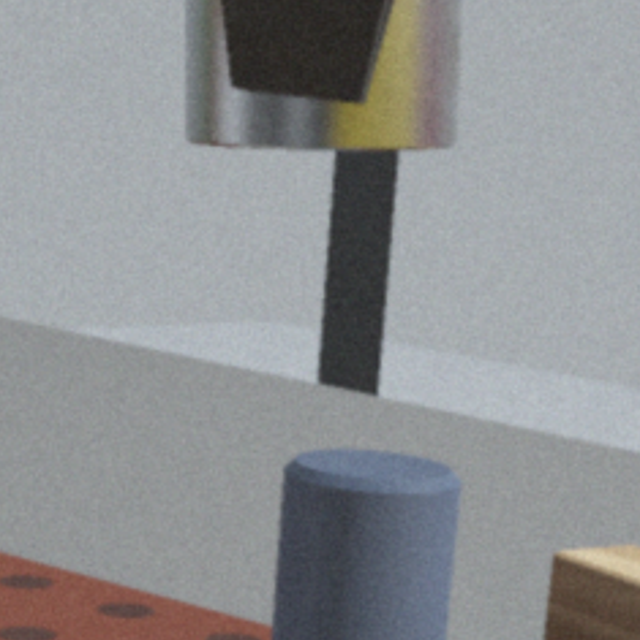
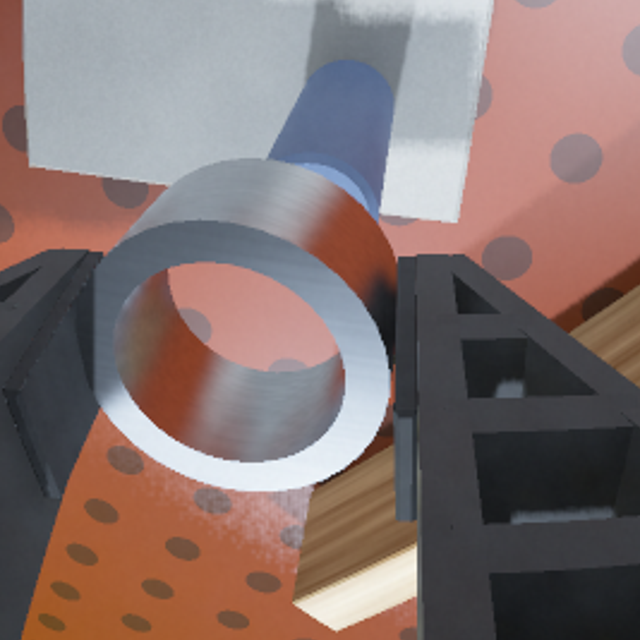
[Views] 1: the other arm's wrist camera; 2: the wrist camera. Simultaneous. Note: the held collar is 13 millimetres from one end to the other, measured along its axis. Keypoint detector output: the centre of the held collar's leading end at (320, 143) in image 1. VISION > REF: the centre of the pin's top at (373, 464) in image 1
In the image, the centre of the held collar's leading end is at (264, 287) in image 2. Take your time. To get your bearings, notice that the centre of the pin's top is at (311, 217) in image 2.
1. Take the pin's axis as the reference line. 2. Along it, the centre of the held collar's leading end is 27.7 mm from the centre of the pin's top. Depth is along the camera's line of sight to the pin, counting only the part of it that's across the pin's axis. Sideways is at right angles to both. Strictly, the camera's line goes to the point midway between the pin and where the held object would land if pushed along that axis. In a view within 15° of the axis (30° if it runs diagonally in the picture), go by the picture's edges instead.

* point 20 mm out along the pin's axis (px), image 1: (392, 240)
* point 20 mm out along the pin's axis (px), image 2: (283, 307)
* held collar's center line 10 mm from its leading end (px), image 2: (234, 350)
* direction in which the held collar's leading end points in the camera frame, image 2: [0.06, -0.34, 0.94]
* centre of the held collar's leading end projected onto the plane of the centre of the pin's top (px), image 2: (310, 163)
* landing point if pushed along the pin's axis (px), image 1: (297, 456)
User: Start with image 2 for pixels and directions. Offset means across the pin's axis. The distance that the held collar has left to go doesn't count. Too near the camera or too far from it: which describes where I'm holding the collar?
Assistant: Too near the camera.
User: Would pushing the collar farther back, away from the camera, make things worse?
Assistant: No
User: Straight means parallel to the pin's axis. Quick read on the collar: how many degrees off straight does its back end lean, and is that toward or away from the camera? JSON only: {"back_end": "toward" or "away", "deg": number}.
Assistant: {"back_end": "toward", "deg": 2}
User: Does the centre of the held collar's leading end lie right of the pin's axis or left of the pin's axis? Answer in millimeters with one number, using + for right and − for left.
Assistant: -2
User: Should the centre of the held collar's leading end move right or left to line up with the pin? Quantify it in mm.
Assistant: 2 mm right
